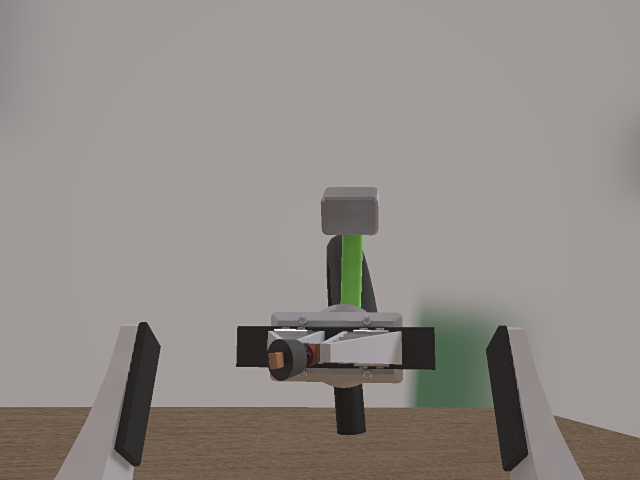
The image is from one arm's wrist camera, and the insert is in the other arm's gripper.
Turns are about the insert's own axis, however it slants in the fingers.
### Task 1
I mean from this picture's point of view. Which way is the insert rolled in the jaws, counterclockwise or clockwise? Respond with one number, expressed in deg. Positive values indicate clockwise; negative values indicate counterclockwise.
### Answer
-6.5

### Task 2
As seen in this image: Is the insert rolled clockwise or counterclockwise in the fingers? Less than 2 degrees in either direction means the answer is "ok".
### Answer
Counterclockwise

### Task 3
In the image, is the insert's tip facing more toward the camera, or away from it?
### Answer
Toward
